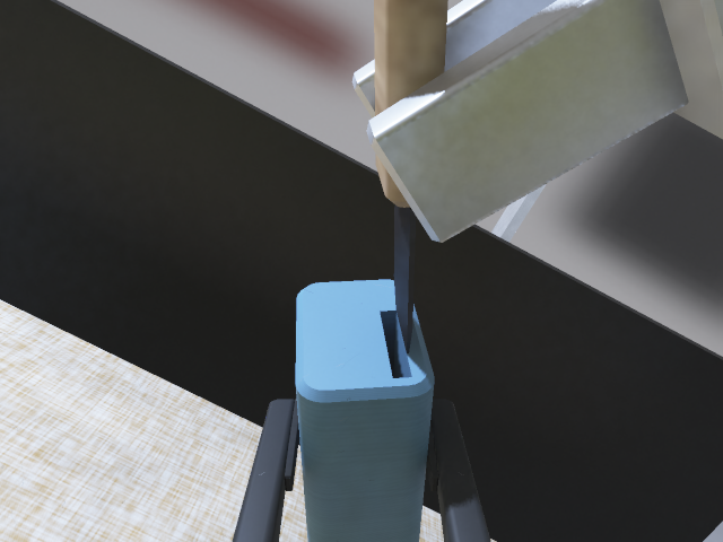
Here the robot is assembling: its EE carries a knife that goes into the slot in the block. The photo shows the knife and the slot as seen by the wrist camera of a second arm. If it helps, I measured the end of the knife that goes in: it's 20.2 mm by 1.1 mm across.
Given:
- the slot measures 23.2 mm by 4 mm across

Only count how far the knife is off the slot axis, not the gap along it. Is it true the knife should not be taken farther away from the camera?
Yes

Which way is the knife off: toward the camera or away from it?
Away from the camera, 4.1 mm.

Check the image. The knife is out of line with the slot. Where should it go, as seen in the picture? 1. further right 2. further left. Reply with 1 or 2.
2
